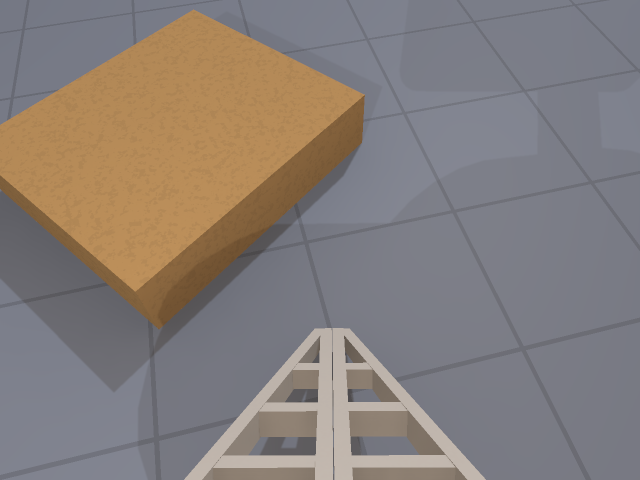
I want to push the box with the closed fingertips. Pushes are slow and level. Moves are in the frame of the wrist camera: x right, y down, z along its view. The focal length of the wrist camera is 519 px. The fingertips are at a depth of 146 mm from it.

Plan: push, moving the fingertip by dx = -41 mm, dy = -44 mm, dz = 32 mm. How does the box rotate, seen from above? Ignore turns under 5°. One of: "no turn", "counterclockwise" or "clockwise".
no turn

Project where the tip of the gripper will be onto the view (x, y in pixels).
(211, 190)

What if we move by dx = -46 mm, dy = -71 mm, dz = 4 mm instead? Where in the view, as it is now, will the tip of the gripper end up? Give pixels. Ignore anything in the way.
(172, 85)

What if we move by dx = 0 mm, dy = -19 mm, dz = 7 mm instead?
(331, 267)

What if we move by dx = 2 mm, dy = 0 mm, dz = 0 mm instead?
(338, 335)
